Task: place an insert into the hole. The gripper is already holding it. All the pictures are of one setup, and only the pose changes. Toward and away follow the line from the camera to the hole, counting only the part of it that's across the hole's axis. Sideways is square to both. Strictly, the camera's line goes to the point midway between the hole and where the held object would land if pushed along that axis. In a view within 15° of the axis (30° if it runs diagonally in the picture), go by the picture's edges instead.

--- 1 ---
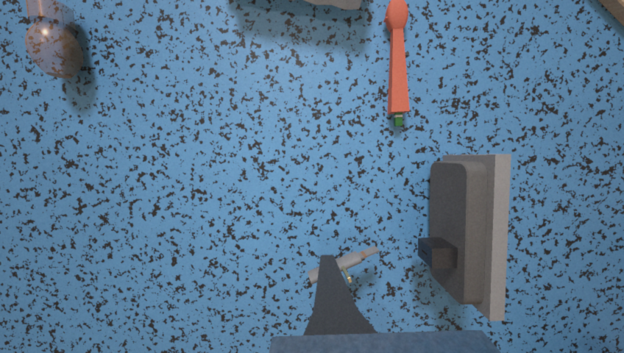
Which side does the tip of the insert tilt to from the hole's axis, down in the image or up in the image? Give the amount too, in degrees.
Up, 20°
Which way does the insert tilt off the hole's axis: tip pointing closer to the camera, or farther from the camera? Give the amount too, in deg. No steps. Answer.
Farther, 1°
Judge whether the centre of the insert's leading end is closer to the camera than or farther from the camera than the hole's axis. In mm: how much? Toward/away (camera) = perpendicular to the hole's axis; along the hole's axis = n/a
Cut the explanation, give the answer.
Farther, 5.3 mm
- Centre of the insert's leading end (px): (377, 248)
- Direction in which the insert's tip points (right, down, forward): [0.93, -0.35, 0.11]

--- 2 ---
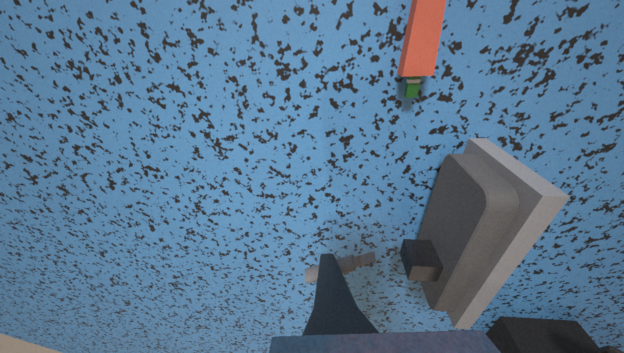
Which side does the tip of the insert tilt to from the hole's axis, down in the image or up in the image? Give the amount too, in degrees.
Up, 17°
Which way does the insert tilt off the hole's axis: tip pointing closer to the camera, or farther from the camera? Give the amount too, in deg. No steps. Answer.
Closer, 26°
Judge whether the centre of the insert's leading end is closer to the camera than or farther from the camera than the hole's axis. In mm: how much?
Farther, 5.5 mm
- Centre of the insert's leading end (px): (374, 256)
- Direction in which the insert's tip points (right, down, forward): [0.84, -0.41, -0.36]

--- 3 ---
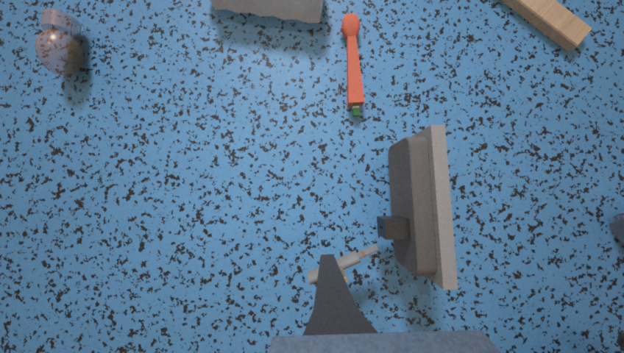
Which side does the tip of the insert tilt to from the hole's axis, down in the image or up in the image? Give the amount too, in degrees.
Up, 21°
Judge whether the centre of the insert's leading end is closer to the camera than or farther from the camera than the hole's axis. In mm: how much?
Farther, 3.1 mm
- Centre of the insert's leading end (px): (377, 247)
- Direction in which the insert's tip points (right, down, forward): [0.91, -0.41, 0.01]

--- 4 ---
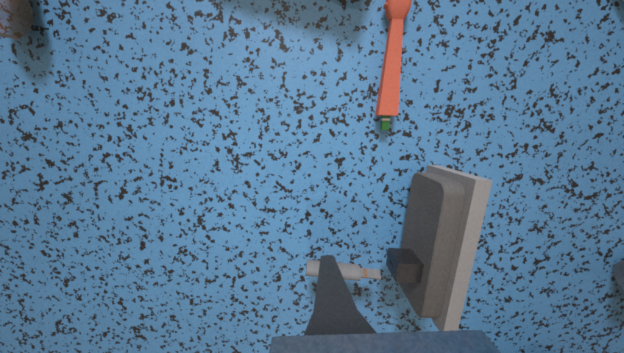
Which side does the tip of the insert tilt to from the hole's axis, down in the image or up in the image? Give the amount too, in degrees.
Down, 3°
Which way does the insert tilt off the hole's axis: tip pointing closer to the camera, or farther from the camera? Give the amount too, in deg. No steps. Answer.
Farther, 2°
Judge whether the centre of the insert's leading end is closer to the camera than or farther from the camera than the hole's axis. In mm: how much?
Farther, 6.7 mm
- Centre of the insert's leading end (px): (380, 274)
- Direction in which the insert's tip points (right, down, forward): [0.99, 0.11, 0.03]
